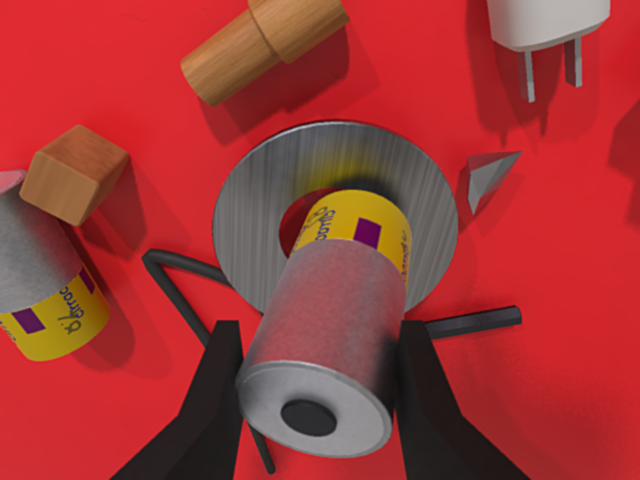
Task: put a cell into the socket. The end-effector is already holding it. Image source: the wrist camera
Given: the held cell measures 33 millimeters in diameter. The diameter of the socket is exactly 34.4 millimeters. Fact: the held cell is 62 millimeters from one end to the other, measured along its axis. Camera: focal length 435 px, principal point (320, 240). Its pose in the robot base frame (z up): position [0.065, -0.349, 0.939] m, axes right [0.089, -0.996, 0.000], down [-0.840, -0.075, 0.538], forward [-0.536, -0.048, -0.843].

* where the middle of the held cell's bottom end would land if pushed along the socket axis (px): (356, 229)

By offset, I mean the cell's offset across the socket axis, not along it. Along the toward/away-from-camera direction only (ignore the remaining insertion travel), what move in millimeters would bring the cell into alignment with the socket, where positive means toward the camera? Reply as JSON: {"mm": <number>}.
{"mm": -1.9}

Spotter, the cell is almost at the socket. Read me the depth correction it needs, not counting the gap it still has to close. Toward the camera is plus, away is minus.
-1.9 mm

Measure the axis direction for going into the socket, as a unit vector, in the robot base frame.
[0.00, 0.00, -1.00]
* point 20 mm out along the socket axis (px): (334, 274)

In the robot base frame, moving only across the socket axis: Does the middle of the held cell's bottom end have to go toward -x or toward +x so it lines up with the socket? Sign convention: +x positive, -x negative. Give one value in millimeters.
-3.4
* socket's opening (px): (332, 236)

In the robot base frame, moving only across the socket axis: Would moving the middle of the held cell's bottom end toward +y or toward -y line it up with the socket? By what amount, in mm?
+y, 7.2 mm
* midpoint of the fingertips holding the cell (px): (319, 357)

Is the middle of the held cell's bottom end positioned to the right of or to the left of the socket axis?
right

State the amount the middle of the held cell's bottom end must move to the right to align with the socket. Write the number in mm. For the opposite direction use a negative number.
-7.8
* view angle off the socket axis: 32°
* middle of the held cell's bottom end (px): (357, 235)

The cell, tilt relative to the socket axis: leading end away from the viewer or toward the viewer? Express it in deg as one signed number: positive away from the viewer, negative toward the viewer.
-4

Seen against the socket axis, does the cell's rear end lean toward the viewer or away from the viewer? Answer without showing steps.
away
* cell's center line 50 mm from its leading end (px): (321, 370)
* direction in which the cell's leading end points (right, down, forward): [0.22, -0.60, 0.77]

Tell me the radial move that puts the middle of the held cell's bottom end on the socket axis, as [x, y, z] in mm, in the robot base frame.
[-3.4, 7.2, 0.0]
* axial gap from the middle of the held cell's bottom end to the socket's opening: 3.9 mm

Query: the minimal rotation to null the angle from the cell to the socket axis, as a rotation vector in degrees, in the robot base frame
[12, 6, 0]
